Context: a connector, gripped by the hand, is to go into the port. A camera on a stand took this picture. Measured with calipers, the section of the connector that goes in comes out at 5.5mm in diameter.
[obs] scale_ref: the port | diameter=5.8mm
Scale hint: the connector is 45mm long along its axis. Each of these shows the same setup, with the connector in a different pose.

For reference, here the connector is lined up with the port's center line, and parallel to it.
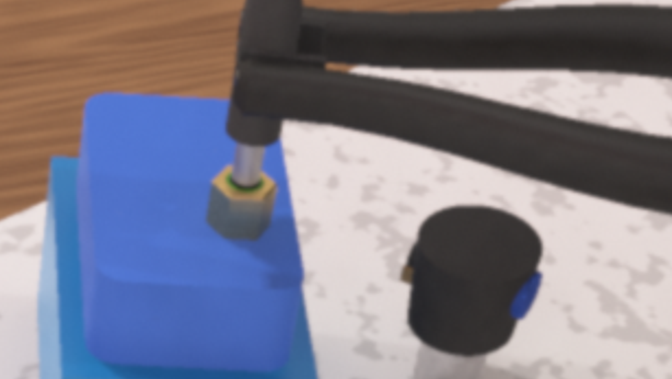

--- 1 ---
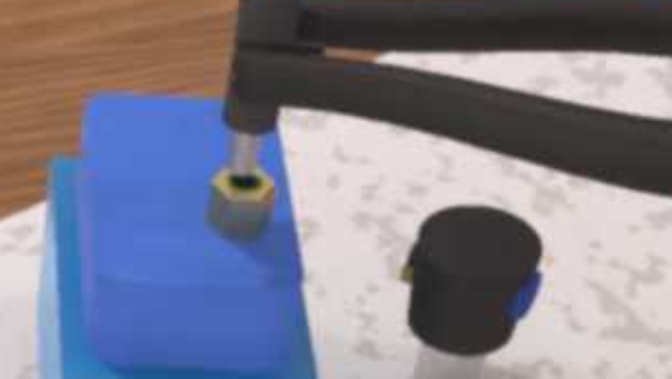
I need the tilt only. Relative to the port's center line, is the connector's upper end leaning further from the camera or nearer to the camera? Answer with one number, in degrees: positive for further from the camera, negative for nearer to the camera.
2
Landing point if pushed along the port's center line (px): (237, 183)

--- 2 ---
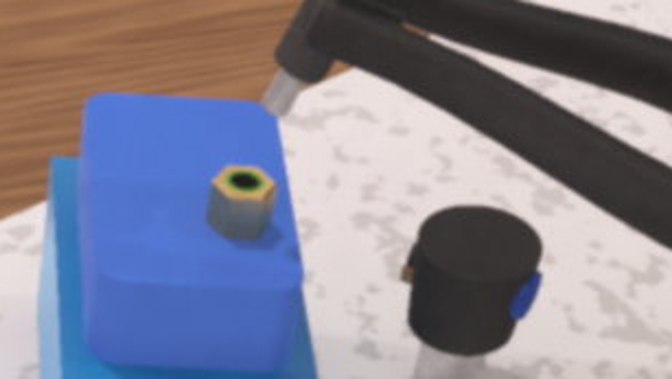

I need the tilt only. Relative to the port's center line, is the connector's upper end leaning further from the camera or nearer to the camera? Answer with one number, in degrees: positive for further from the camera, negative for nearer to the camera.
-1
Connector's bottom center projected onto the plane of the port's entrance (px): (260, 181)
